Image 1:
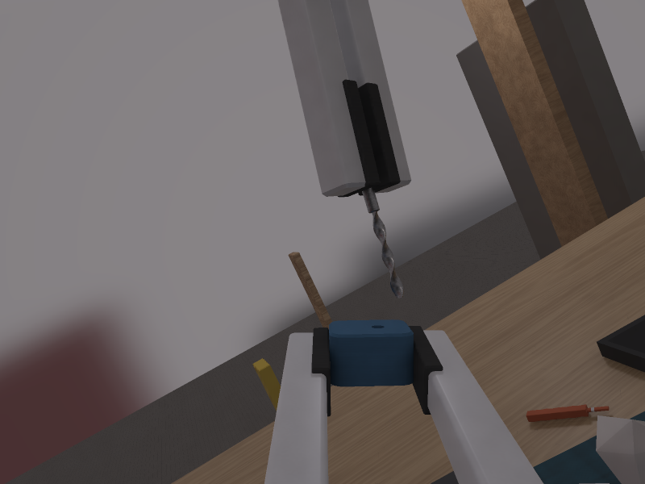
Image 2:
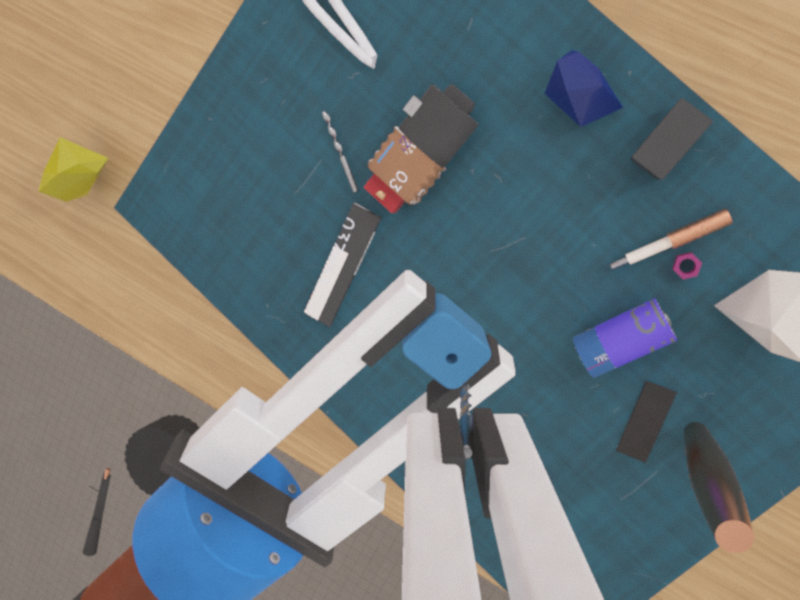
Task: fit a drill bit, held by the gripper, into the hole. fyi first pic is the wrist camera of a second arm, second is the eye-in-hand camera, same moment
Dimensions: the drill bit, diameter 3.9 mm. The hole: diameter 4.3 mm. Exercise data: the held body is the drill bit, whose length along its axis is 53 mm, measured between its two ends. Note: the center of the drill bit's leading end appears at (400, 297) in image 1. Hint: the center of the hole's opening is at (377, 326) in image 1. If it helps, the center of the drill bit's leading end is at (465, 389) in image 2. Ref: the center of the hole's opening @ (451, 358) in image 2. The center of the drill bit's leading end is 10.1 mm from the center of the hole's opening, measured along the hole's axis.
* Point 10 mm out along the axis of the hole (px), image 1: (377, 296)
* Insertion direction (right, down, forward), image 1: [0.01, 1.00, 0.08]
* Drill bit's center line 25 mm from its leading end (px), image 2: (465, 415)
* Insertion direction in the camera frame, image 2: [-0.05, -0.43, 0.90]
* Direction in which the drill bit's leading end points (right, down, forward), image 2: [0.08, -0.19, 0.98]
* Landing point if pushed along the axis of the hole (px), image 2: (462, 373)
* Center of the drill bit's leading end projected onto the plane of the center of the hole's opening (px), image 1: (400, 327)
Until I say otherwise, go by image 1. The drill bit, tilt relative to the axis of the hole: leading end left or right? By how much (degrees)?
16 deg right
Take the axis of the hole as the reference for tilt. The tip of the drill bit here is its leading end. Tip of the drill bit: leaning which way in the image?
Right
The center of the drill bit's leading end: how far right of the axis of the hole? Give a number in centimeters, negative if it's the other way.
0.73
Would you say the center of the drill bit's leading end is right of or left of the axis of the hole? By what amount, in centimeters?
0.73 cm right
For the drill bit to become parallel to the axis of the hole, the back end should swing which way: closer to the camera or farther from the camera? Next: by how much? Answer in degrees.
4 deg closer
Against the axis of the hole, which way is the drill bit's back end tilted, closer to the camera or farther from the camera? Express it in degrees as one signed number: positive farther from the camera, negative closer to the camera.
4
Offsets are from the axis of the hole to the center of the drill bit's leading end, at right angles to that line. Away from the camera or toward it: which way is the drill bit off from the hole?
toward
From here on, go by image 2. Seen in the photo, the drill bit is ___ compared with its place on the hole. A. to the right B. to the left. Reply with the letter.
A
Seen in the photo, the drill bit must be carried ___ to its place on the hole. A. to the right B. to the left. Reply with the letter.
B
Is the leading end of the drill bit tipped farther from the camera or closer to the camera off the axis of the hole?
Farther
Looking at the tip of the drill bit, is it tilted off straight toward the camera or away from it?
Away
